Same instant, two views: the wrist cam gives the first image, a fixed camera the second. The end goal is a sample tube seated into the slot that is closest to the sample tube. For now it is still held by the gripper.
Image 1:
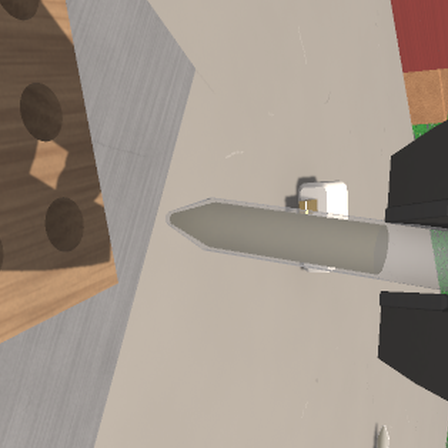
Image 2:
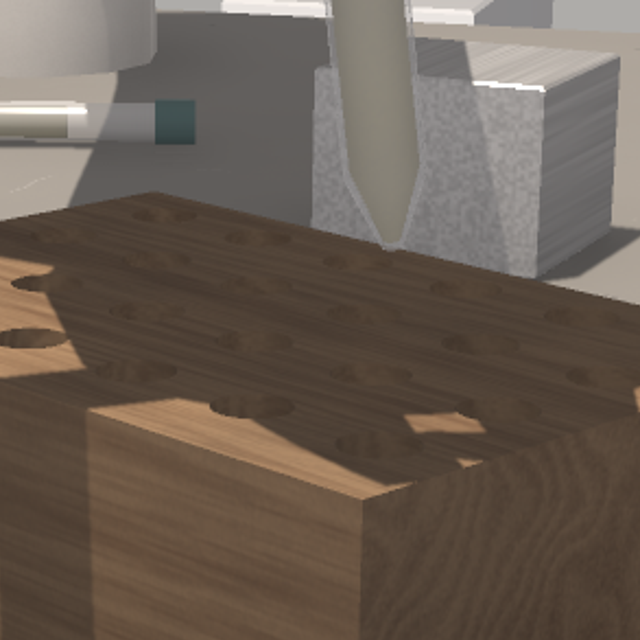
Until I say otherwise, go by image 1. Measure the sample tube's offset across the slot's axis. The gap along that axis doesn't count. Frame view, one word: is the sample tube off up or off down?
up

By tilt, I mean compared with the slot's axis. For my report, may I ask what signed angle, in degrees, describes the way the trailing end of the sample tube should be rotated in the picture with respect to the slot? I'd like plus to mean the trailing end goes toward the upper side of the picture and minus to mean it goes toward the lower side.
+8°

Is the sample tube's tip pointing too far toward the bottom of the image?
No

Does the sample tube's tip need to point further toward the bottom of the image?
Yes
